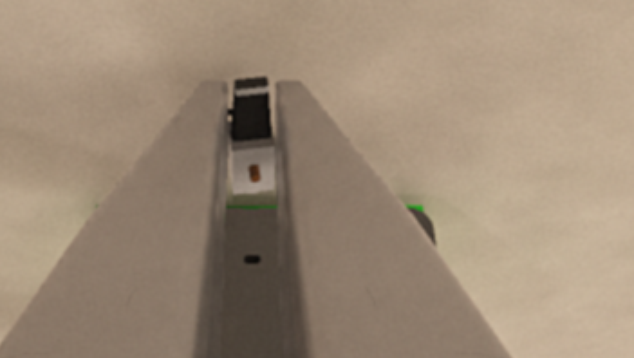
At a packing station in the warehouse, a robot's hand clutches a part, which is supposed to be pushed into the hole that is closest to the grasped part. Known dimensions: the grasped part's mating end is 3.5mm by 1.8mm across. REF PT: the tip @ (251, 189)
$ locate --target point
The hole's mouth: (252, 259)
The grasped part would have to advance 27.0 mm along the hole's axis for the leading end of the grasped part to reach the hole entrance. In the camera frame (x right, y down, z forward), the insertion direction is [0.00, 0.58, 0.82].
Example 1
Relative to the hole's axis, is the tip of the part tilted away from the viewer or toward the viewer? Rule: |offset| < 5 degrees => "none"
none
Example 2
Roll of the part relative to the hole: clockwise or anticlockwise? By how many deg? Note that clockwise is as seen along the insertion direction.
Can't tell exactly from this view: somewhere between 11.0 degrees clockwise and 20.0 degrees anticlockwise. A closer look or another angle would help.
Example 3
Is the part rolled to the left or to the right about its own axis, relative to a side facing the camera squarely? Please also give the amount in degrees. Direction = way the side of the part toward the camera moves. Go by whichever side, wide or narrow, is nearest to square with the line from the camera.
Hard to tell from this view: somewhere between 7.0 degrees left and 23.0 degrees right. A closer look or another angle would help.
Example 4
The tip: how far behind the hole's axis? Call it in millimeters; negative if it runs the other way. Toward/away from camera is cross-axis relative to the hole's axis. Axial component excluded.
2.9
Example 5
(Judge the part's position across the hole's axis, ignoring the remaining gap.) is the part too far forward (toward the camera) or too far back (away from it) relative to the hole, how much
too far back, 2.9 mm
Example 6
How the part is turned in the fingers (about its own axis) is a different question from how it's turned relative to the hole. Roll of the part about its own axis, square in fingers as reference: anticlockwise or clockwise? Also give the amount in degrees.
Can't tell exactly from this view: probably between 14.0 degrees clockwise and 16.0 degrees anticlockwise. A closer look or another angle would help.
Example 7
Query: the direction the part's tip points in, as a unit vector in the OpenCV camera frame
[0.00, 0.58, 0.81]
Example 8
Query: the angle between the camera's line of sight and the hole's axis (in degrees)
25.0
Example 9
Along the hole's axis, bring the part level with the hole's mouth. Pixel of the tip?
(251, 248)
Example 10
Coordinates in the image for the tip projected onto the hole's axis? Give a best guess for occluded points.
(252, 202)
